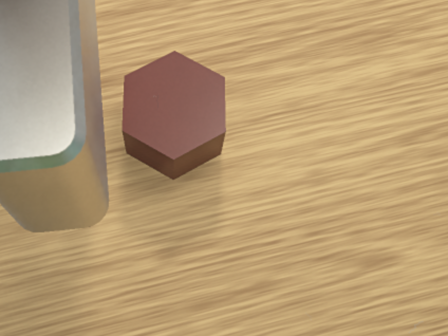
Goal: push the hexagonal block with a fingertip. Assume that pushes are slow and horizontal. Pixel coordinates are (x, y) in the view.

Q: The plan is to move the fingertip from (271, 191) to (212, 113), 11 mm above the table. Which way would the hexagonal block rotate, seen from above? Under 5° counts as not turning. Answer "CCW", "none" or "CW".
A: CCW
